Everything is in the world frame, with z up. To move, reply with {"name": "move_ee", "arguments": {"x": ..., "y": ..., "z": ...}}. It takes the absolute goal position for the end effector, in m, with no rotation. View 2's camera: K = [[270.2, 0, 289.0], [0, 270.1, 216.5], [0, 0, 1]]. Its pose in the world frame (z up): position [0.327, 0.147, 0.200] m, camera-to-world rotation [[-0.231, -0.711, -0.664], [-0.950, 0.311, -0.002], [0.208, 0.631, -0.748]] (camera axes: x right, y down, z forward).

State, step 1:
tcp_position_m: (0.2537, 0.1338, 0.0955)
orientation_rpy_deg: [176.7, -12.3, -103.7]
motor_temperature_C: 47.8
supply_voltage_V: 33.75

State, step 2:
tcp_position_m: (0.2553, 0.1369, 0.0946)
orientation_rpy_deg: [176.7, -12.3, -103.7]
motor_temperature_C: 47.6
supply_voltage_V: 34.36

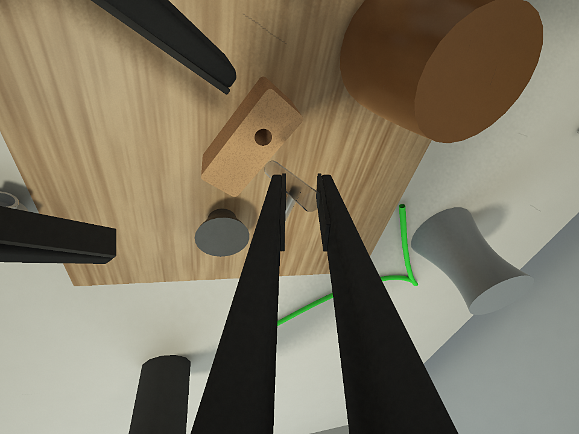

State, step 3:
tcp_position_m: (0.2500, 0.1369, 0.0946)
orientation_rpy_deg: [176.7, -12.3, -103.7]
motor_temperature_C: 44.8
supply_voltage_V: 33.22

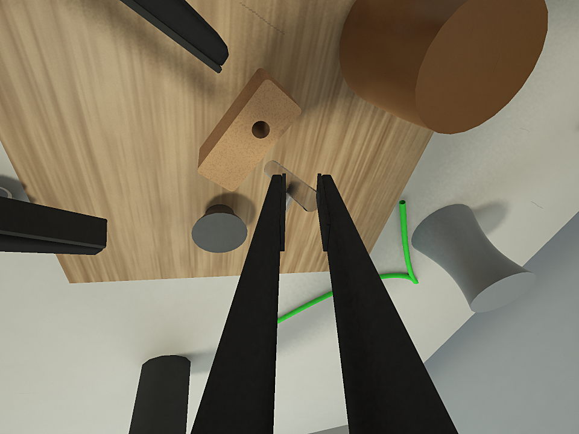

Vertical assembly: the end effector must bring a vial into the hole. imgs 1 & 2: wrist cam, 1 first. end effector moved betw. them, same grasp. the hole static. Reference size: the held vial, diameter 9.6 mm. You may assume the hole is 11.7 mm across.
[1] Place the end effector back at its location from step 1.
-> {"name": "move_ee", "arguments": {"x": 0.2537, "y": 0.1338, "z": 0.0955}}
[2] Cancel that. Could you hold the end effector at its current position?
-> {"name": "move_ee", "arguments": {"x": 0.2500, "y": 0.1369, "z": 0.0946}}
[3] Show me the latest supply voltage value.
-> 33.22 V
